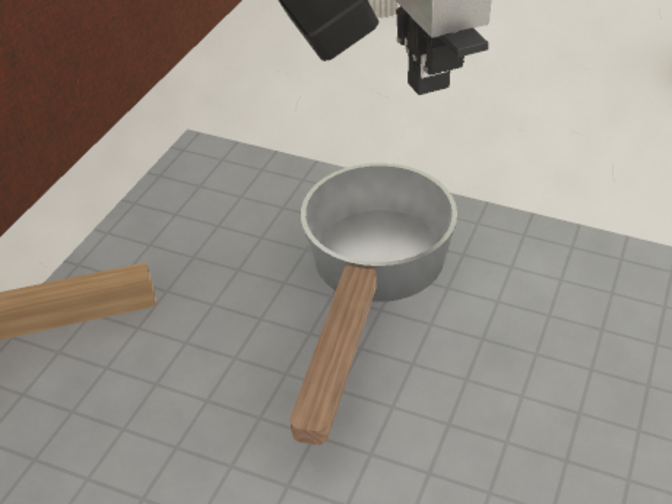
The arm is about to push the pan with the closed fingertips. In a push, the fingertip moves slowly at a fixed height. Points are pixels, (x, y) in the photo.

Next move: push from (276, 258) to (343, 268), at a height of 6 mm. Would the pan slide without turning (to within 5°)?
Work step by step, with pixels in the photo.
In the photo, it goes mostly right.
The center of mass is at (375, 249). Projected to the push's height, it's at (375, 260).
The push's line passes below the center of mass.
Pushing right, below the center of mass, turns it counterclockwise.
Answer: No.
